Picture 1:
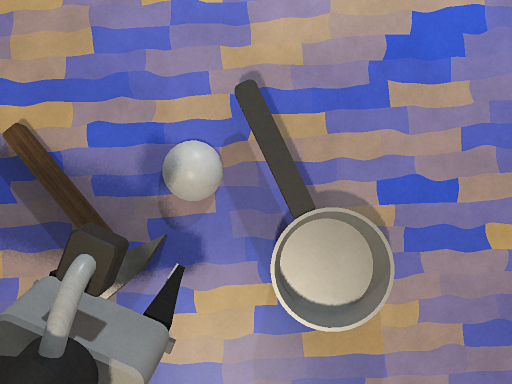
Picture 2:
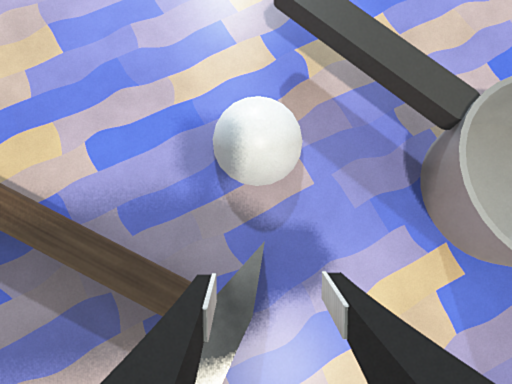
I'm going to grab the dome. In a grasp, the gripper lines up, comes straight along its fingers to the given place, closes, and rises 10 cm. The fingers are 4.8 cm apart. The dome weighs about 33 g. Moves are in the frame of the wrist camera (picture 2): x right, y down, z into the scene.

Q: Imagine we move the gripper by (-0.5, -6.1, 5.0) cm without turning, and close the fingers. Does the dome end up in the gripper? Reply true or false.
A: false

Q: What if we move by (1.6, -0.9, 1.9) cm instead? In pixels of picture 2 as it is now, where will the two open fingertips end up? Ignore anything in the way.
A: (251, 258) and (343, 257)

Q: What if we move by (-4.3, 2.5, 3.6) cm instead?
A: (149, 310) and (233, 308)

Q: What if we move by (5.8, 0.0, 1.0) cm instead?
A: (338, 280) and (434, 278)

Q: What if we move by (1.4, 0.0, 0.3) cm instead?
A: (246, 284) and (349, 282)

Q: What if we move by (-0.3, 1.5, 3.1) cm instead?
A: (218, 297) and (304, 295)

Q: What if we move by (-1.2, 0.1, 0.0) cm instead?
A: (190, 289) and (296, 287)

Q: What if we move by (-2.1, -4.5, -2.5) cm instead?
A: (150, 187) and (278, 186)
